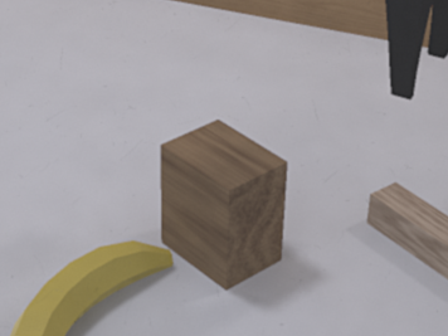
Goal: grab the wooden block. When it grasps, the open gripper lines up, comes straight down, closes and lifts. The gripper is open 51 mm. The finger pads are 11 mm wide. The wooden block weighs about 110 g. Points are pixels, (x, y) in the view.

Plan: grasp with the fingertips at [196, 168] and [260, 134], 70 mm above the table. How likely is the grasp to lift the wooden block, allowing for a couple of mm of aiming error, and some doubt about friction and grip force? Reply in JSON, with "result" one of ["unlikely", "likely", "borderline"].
{"result": "borderline"}
